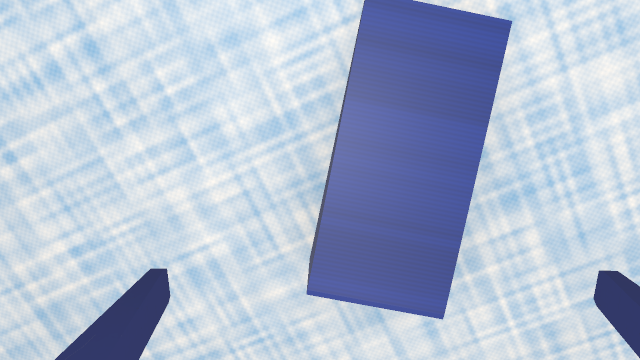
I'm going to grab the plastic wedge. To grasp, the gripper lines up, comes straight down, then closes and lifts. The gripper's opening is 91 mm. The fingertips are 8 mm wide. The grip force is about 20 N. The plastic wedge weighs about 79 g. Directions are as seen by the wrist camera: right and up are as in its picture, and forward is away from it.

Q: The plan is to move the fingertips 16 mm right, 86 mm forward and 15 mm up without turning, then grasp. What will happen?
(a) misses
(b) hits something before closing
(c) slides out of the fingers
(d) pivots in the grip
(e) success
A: e
